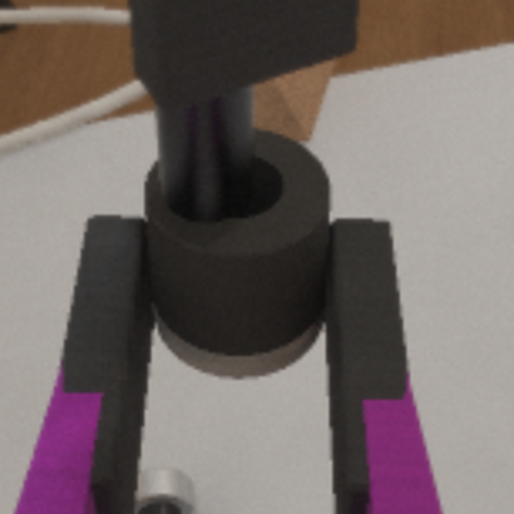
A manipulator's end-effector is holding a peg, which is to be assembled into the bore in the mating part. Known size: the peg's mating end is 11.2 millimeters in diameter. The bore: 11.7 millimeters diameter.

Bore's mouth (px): [237, 185]
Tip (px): [207, 188]
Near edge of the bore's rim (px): [238, 218]
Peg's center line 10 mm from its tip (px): [204, 126]
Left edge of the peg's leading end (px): [161, 190]
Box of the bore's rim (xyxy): [190, 154, 283, 218]
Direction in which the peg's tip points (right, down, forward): [0.03, 0.82, 0.57]
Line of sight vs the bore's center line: 47.1°
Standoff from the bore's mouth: 1.5 mm
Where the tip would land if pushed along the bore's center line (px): [208, 197]

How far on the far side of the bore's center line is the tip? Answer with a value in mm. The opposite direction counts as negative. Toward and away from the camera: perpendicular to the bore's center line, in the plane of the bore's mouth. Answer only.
-2.1

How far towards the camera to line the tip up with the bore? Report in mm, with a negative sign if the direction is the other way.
-2.1

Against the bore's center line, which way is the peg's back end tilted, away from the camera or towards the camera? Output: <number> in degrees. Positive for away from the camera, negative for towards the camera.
-1.7

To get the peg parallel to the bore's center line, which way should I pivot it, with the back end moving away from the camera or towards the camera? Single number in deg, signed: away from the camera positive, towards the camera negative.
1.7
